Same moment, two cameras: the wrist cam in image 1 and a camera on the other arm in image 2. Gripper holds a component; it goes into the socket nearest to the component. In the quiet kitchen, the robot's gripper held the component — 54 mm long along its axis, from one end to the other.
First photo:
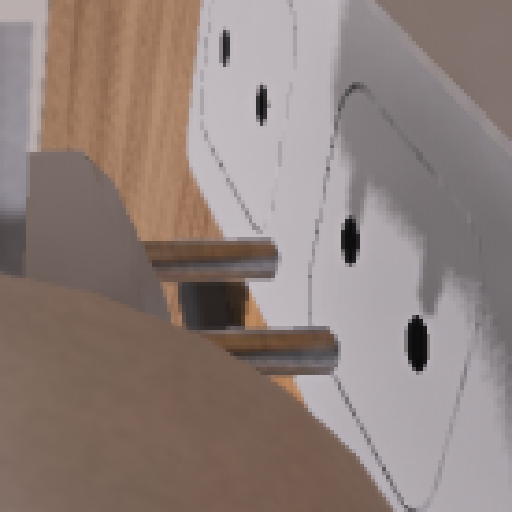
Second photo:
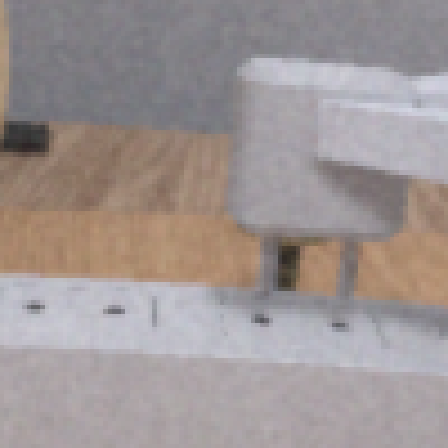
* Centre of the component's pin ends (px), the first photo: (301, 301)
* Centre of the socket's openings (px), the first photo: (381, 289)
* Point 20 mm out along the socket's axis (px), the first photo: (173, 295)
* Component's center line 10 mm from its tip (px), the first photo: (198, 304)
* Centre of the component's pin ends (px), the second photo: (305, 295)
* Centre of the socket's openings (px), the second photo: (301, 323)
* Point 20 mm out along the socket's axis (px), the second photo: (310, 243)
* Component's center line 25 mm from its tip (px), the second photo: (317, 192)
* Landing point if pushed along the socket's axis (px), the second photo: (301, 324)
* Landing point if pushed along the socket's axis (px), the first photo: (379, 299)

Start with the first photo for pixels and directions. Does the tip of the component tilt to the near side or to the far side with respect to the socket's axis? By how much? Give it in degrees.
0°

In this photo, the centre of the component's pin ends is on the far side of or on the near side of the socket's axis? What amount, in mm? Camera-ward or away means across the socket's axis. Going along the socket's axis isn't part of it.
Far side, 0.5 mm

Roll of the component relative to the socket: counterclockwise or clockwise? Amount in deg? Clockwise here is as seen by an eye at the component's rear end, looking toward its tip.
Counterclockwise, 4°

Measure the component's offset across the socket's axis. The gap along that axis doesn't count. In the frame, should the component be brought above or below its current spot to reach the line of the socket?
Above

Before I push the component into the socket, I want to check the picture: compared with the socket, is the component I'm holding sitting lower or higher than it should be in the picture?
lower
